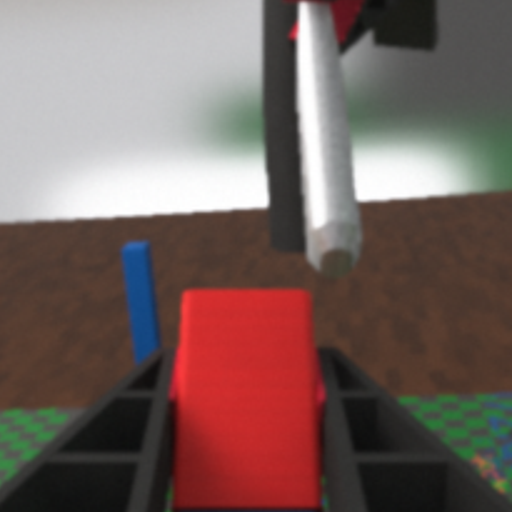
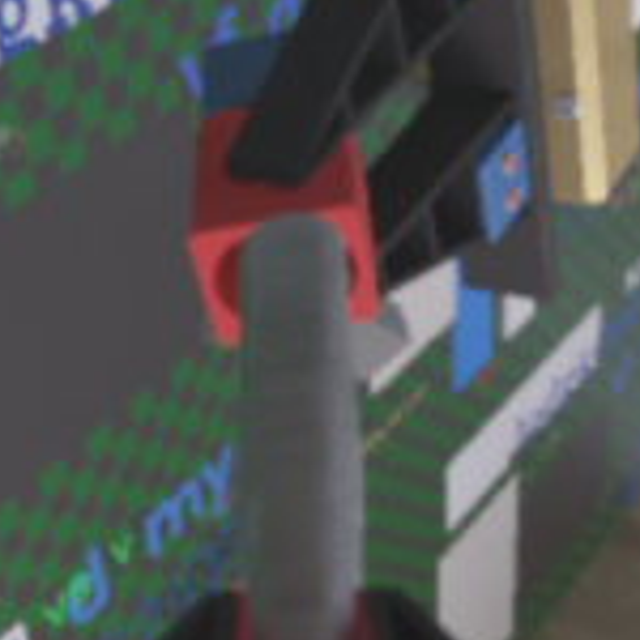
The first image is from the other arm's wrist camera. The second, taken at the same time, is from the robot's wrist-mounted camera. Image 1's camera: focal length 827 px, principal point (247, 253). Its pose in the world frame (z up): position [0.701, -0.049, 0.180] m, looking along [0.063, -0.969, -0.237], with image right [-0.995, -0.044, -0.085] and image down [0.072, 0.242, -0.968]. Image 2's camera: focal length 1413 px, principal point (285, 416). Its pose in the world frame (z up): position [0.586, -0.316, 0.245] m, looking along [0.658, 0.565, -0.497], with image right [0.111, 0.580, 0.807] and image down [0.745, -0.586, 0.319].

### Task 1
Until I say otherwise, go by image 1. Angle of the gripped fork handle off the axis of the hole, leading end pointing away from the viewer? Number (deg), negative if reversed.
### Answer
0
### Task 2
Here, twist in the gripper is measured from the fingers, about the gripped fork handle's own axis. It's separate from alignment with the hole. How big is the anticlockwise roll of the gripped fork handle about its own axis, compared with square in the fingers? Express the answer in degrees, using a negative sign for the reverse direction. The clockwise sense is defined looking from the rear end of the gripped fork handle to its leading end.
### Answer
10
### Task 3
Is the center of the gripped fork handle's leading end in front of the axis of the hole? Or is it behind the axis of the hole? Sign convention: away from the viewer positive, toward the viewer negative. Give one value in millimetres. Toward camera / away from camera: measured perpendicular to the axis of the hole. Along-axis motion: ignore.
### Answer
-2.9
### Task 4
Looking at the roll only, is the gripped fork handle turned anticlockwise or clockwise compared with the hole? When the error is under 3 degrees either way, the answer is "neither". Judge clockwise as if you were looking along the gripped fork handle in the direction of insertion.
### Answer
neither
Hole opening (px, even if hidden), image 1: (247, 334)
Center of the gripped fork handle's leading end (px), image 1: (336, 263)
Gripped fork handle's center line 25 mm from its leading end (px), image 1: (327, 164)
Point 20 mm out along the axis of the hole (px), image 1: (247, 245)
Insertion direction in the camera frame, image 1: [0.00, 0.77, -0.64]
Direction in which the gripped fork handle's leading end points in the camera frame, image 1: [0.00, 0.77, -0.64]
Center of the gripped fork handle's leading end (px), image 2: (291, 231)
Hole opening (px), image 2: (285, 277)
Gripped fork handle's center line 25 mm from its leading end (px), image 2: (295, 343)
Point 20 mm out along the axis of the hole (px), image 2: (287, 360)
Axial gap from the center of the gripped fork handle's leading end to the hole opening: 12.5 mm
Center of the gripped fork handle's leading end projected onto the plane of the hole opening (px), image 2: (290, 183)
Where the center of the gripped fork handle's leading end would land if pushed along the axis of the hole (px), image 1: (341, 321)
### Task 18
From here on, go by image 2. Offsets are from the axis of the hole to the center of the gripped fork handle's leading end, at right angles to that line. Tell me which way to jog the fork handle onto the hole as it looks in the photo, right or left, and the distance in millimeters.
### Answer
Left, 1.0 millimeters
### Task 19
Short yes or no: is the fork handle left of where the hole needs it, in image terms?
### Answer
No
